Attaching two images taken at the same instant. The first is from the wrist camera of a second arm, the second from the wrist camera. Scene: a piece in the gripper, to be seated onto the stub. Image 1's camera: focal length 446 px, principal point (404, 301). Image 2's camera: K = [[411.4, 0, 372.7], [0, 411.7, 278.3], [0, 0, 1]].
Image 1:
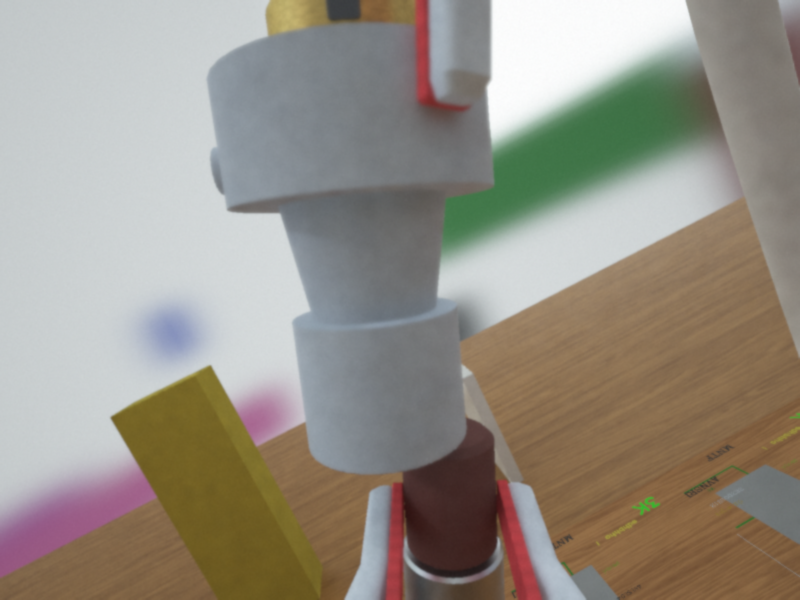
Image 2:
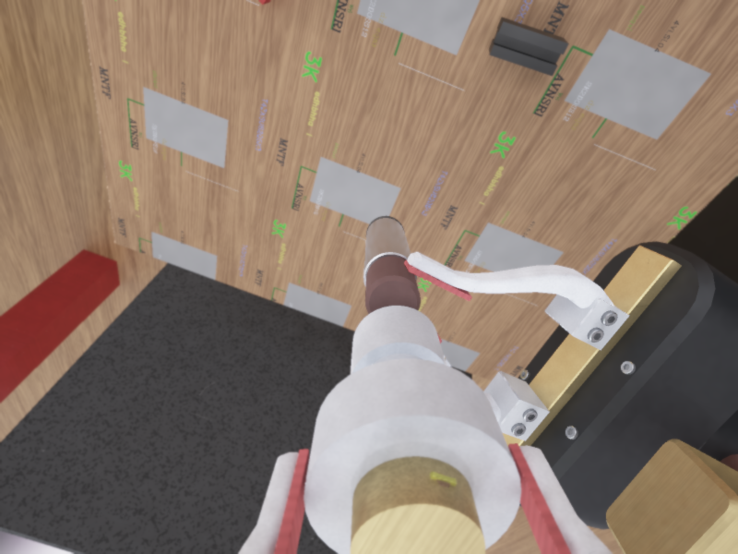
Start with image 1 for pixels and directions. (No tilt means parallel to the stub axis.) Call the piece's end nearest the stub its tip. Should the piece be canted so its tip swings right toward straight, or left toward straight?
Left
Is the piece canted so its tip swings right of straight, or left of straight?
Right
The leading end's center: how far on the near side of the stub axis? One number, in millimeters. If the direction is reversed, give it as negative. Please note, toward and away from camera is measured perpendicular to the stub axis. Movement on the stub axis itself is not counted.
+7.0
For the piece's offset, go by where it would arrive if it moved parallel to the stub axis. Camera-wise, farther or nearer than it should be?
Nearer
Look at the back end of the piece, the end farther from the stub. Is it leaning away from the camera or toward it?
Toward it
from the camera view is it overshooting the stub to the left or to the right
to the left
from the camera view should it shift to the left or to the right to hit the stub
to the right
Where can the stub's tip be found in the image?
(446, 431)
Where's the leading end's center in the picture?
(388, 433)
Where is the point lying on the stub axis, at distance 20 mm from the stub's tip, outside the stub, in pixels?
(441, 331)
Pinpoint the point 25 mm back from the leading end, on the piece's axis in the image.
(373, 296)
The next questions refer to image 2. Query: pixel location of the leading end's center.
(395, 343)
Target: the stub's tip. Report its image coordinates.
(393, 303)
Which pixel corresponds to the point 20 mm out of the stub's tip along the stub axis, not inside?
(396, 331)
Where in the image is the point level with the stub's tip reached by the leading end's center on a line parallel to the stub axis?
(395, 338)
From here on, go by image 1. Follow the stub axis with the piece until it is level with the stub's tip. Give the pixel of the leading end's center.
(389, 450)
